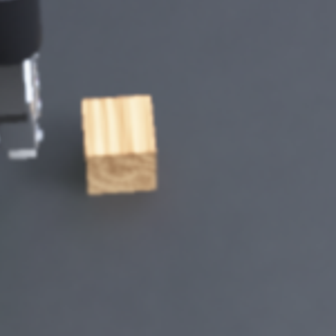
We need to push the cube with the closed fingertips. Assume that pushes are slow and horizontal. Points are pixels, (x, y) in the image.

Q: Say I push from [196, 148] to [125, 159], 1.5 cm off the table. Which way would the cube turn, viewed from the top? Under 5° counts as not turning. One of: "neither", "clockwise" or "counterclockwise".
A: clockwise

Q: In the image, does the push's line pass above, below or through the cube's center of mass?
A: Below it

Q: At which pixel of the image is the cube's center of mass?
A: [119, 145]

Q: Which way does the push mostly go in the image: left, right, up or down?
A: left
